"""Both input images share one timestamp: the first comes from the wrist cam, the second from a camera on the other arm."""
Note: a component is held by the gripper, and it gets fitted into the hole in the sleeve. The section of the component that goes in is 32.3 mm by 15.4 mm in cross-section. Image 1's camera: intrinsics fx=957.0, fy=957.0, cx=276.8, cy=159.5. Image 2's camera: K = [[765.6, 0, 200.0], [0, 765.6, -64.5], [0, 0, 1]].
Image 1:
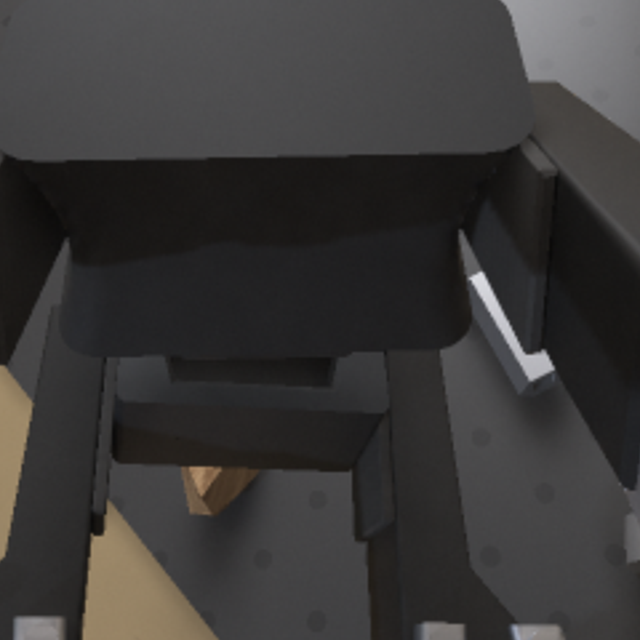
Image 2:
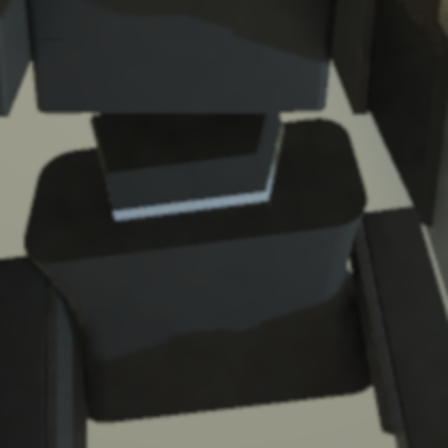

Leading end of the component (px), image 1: [266, 313]
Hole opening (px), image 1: [254, 335]
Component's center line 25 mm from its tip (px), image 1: [264, 213]
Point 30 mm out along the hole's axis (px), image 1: [286, 226]
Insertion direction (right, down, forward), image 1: [-0.16, 0.62, 0.76]
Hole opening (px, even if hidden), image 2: [181, 63]
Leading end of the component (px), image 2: [181, 131]
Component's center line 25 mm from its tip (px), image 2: [204, 243]
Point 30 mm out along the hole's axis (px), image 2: [181, 206]
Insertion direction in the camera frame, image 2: [0.01, -0.90, -0.44]
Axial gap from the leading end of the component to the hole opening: 11.4 mm
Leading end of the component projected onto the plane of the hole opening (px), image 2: [181, 72]
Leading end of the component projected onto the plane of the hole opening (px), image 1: [254, 350]
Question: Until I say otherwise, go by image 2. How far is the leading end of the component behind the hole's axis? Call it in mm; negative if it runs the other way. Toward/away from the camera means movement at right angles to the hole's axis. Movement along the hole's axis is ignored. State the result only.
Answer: -2.5
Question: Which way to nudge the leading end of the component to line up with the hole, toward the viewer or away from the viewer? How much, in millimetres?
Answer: 2.5 mm away
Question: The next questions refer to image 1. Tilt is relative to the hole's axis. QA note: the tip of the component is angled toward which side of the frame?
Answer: Right
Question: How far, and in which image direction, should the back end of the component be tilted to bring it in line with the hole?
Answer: 9° to the right
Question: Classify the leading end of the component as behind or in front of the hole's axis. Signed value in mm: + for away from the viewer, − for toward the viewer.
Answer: -2.4
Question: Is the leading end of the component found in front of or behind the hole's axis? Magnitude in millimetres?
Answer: 2.4 mm in front
